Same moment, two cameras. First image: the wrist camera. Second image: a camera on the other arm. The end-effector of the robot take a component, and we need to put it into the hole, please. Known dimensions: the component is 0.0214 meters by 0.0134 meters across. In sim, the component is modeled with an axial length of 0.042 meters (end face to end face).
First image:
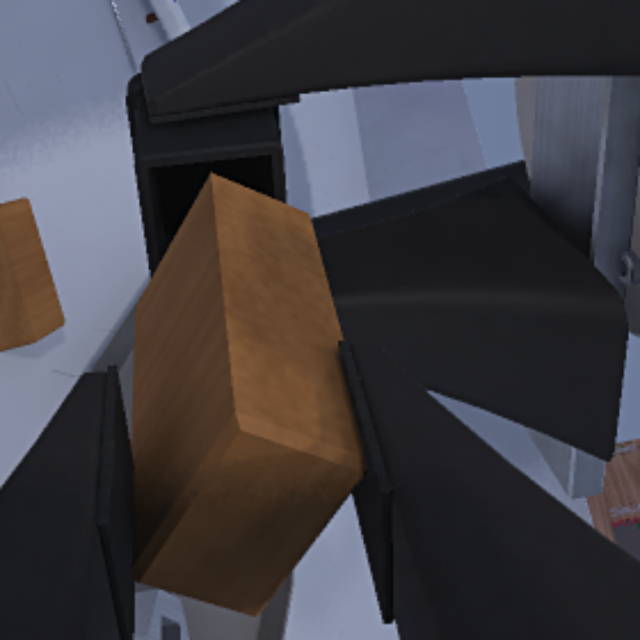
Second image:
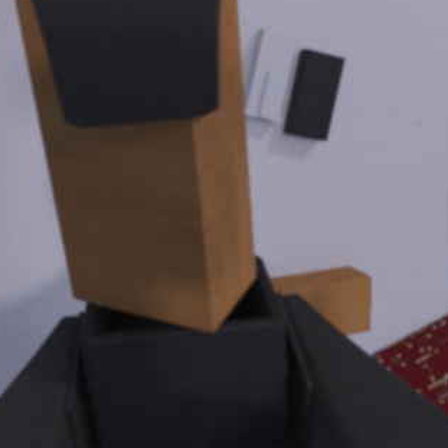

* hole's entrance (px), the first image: [217, 242]
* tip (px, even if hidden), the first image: [220, 256]
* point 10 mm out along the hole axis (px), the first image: [223, 288]
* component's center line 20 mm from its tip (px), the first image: [231, 362]
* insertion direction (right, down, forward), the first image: [-0.05, -0.43, 0.90]
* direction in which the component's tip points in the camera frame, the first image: [-0.05, -0.45, 0.89]
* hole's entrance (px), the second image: [179, 293]
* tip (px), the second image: [165, 292]
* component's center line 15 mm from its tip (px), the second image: [152, 193]
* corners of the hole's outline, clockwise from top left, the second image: [99, 273], [253, 258], [273, 316], [91, 334]
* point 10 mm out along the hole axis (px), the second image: [172, 228]
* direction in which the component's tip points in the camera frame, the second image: [0.11, 0.93, 0.36]
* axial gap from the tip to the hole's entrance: 0 mm
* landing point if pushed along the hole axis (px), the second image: [165, 295]
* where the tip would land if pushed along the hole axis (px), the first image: [220, 255]

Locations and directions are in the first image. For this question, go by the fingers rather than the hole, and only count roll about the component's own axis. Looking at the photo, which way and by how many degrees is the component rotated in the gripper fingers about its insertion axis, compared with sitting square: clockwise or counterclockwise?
clockwise, 32°

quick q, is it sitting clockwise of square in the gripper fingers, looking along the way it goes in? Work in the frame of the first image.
yes

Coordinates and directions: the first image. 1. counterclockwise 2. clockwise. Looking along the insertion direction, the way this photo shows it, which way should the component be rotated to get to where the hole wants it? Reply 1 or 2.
1

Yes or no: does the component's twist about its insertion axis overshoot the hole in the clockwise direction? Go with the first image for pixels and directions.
Yes

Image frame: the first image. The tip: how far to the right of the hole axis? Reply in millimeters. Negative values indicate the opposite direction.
0

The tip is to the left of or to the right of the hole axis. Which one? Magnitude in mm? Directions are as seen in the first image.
0 mm

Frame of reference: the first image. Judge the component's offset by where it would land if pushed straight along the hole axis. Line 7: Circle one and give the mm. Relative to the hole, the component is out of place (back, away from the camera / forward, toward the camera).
Back, away from the camera, 2 mm

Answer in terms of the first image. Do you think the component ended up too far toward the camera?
No

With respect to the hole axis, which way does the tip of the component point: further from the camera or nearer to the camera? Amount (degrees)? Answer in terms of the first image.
1° nearer

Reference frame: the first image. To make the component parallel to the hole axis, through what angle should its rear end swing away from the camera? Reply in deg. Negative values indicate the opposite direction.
-1

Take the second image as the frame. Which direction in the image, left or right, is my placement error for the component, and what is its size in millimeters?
Left, 2 mm

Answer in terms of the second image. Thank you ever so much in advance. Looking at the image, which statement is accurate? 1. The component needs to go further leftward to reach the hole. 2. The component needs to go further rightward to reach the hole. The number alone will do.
2
